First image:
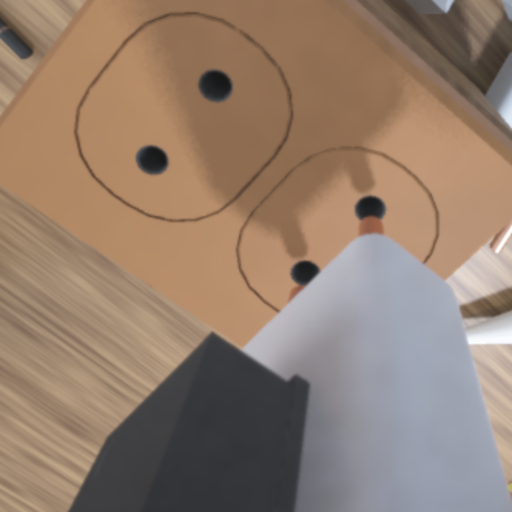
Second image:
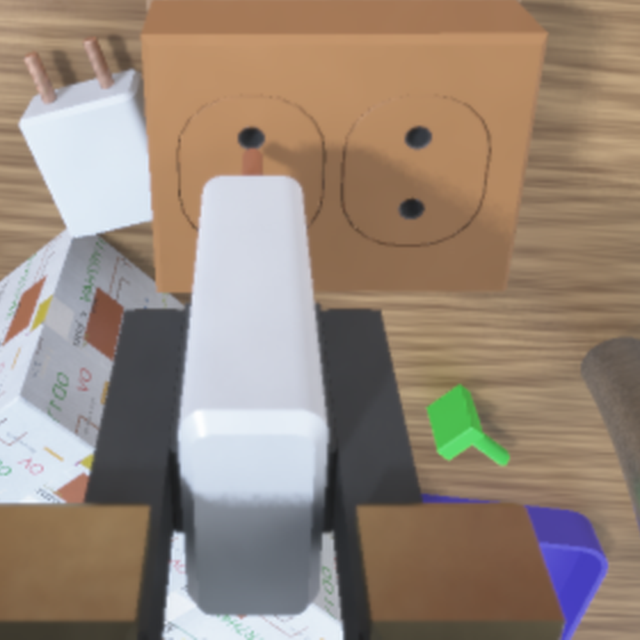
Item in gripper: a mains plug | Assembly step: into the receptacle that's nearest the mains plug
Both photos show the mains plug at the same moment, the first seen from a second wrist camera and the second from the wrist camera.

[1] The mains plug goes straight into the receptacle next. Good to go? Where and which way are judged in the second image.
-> Yes. It's lined up and straight, so push it straight in.

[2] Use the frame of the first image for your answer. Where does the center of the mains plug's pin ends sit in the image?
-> (335, 260)

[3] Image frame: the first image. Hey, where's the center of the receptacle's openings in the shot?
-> (337, 242)

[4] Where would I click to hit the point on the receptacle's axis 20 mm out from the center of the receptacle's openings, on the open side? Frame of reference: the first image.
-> (329, 324)

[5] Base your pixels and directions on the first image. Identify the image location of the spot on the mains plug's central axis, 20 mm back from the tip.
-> (327, 356)

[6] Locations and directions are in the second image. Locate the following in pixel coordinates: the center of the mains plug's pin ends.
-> (252, 193)

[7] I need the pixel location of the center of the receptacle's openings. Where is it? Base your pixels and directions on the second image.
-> (251, 174)

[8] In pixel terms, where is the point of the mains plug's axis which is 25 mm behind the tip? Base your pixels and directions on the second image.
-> (252, 286)

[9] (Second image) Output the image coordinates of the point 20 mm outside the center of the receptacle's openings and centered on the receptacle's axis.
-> (251, 240)

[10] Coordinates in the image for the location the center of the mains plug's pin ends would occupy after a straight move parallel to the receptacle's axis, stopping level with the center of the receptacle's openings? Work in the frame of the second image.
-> (252, 175)

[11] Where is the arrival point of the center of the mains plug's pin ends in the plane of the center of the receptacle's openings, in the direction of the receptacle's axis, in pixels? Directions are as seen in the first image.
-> (337, 240)
